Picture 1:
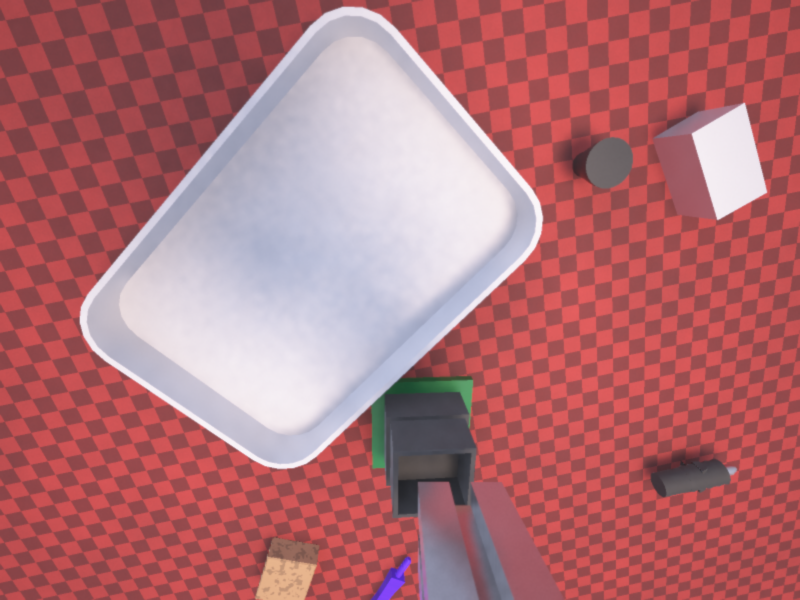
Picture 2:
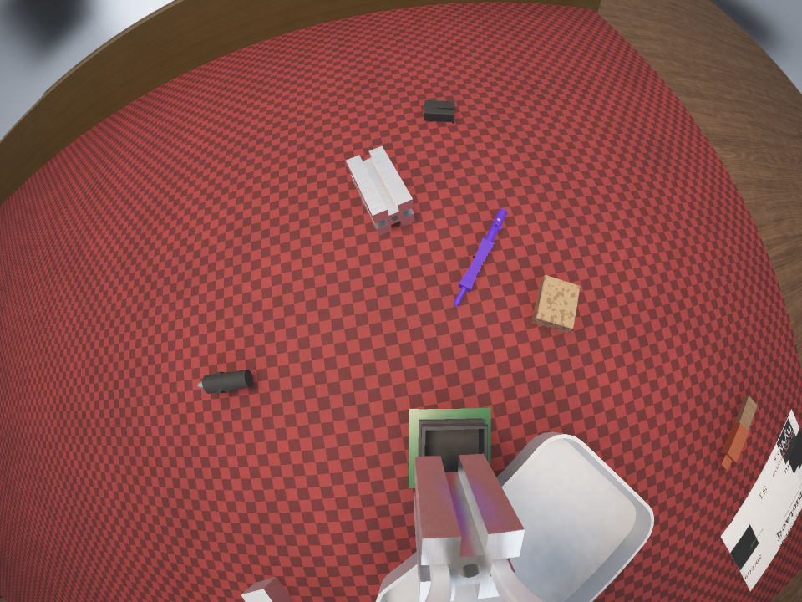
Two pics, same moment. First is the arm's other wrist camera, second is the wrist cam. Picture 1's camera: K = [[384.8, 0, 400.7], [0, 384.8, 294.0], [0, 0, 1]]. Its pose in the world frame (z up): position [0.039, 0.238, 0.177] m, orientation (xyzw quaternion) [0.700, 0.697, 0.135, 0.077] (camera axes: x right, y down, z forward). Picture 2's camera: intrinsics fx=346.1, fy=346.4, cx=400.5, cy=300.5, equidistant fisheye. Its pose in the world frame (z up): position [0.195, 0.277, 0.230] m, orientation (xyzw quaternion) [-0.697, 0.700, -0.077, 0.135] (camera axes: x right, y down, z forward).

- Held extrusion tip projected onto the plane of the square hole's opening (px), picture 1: (445, 468)
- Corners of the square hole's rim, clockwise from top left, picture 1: (398, 456), (471, 452), (466, 510), (397, 514)
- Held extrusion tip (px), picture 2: (448, 484)
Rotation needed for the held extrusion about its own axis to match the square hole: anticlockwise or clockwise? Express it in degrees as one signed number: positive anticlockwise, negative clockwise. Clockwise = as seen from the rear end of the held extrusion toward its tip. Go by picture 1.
0
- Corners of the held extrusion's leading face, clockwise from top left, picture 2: (414, 456), (483, 453), (478, 509), (414, 512)
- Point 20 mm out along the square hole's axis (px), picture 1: (442, 524)
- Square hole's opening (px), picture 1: (433, 484)
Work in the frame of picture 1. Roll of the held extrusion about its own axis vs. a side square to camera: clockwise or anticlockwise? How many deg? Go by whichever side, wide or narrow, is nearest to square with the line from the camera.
Clockwise, 14°
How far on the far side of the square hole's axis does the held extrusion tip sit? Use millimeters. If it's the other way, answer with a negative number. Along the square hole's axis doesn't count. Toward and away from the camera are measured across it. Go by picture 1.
-6.8
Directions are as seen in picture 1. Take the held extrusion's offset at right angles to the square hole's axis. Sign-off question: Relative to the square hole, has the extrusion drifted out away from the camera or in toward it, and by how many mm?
In toward the camera, 6.8 mm
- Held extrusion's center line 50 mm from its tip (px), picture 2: (466, 557)
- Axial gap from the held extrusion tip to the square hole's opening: 27.1 mm
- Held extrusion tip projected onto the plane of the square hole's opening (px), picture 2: (445, 473)
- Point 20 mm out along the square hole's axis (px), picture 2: (457, 464)
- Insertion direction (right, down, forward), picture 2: [0.08, 0.30, 0.95]
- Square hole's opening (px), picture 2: (454, 458)
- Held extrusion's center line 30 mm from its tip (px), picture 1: (475, 587)
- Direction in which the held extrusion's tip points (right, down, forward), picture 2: [0.00, 0.00, 1.00]
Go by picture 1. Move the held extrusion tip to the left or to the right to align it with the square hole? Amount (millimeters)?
Left, 6.3 mm
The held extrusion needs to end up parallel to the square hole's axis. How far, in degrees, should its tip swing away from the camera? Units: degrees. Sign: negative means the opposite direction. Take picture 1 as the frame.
-18
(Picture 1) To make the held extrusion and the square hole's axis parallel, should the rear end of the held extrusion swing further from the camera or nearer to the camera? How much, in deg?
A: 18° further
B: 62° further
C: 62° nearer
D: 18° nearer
A
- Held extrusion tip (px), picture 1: (459, 523)
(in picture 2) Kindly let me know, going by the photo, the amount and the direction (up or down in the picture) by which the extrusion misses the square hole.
Down, 8.0 mm
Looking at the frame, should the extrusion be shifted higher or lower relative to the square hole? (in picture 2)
Higher
